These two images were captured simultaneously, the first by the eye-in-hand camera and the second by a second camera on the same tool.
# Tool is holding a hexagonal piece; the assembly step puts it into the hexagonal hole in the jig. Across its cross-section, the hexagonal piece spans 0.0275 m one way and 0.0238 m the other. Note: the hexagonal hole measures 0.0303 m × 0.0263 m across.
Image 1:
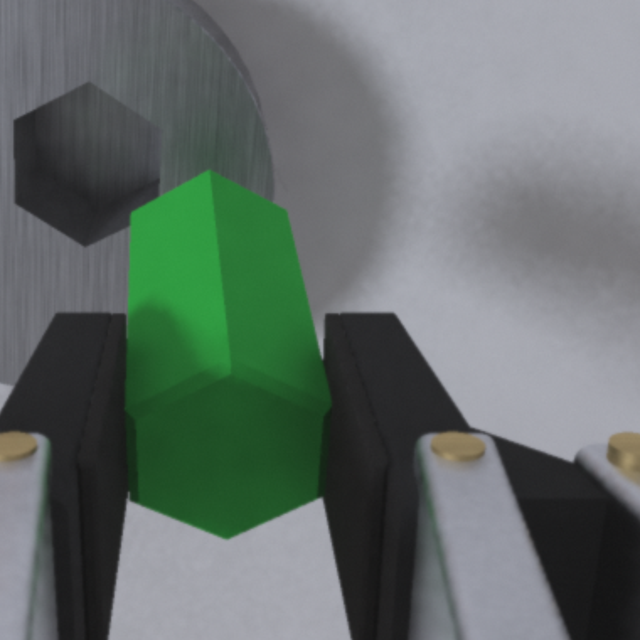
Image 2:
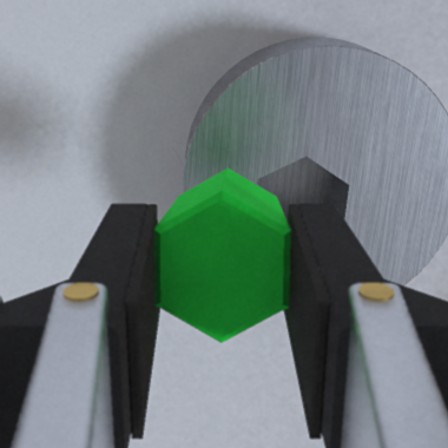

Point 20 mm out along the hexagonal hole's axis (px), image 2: (309, 230)
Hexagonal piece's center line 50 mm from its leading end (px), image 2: (222, 266)
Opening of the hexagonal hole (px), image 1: (87, 167)
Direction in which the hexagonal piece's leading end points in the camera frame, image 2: [0.04, -0.17, 0.99]
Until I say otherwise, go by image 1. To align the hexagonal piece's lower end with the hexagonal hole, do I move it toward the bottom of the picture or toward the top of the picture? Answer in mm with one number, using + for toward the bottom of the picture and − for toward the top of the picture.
-5.4
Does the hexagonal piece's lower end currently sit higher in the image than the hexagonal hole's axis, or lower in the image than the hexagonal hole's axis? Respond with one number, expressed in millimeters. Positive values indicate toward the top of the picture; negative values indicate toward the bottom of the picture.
-5.4
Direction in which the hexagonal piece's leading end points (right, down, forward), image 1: [-0.04, -0.56, 0.83]
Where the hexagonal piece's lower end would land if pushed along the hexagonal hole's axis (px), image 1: (208, 196)
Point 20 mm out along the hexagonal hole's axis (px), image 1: (74, 196)
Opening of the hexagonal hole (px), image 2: (300, 207)
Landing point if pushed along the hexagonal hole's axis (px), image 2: (224, 189)
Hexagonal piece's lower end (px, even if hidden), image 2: (227, 223)
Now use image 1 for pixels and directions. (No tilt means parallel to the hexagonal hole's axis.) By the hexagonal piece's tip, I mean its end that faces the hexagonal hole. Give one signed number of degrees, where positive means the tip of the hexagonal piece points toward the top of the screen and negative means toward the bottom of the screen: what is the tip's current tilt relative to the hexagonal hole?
10
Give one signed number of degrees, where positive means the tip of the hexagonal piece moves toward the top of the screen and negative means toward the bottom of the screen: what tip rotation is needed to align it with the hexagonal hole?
-10
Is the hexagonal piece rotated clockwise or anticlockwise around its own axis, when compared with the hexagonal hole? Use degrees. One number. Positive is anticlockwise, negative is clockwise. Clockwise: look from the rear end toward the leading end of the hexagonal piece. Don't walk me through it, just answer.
4
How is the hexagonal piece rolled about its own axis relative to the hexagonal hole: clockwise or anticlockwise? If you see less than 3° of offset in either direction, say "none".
Anticlockwise
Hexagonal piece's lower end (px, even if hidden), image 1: (208, 247)
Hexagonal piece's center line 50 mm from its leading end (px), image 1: (227, 446)
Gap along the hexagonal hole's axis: 29.7 mm
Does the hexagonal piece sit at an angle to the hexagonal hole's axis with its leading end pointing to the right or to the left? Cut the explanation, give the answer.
Left
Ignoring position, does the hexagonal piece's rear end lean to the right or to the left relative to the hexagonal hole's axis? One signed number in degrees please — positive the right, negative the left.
3
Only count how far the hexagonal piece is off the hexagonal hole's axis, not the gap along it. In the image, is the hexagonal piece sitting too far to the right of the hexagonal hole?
Yes
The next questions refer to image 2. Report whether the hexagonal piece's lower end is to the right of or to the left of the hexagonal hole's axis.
Left
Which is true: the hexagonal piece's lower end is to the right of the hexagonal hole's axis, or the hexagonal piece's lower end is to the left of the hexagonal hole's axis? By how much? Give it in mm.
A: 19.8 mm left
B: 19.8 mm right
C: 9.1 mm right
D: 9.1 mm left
A
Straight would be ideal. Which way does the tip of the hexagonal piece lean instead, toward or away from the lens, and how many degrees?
Away from the lens, 10°
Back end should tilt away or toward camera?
away
